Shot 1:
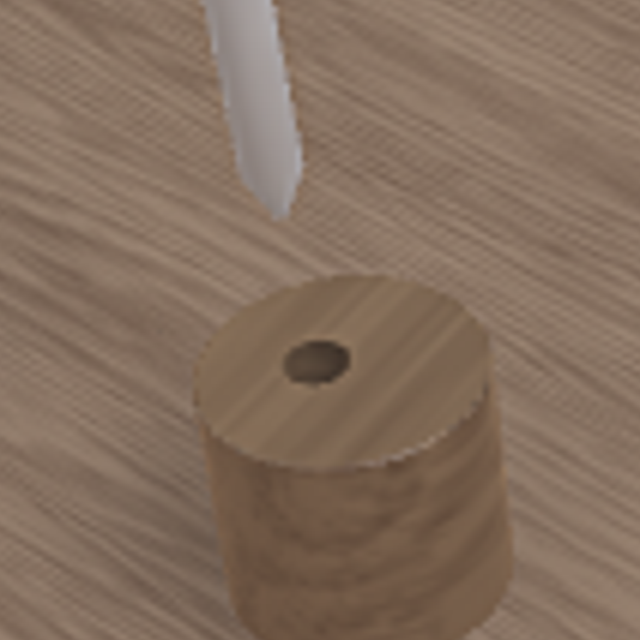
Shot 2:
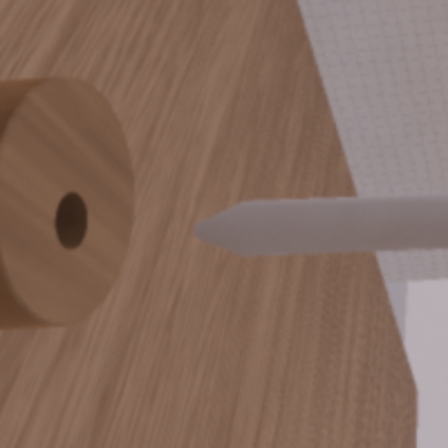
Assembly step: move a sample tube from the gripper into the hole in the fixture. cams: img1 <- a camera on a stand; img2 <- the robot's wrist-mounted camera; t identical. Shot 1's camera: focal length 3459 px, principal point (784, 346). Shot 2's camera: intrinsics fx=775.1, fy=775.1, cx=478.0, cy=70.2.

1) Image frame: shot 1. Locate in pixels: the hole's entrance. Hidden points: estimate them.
(316, 362)
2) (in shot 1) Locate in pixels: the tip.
(280, 213)
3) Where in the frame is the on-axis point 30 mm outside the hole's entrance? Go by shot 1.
(297, 232)
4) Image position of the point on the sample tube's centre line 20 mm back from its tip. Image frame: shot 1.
(262, 124)
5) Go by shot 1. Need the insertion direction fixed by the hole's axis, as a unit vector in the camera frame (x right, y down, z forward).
[0.02, 0.76, 0.65]
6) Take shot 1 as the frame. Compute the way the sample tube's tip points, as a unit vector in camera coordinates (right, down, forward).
[0.06, 0.75, 0.66]
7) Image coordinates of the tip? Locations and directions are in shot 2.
(196, 230)
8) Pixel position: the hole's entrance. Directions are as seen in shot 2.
(72, 220)
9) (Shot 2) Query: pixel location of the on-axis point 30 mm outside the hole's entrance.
(207, 211)
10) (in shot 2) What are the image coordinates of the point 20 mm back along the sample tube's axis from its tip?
(291, 226)
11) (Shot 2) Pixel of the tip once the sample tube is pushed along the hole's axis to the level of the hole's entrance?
(56, 240)
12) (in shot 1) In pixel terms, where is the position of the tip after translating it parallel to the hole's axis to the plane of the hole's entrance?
(299, 342)
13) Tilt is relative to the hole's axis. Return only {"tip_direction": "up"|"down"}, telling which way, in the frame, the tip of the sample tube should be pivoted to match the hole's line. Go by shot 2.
{"tip_direction": "down"}
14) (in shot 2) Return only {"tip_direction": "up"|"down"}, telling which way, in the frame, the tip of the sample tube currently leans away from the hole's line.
{"tip_direction": "up"}
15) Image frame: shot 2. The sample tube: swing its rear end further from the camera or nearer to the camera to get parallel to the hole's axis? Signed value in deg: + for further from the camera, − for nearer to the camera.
-1
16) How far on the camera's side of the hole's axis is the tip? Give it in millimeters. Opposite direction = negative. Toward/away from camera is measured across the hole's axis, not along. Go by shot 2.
5
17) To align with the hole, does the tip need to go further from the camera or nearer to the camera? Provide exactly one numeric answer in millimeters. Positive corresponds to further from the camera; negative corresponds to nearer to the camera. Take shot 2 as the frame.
5
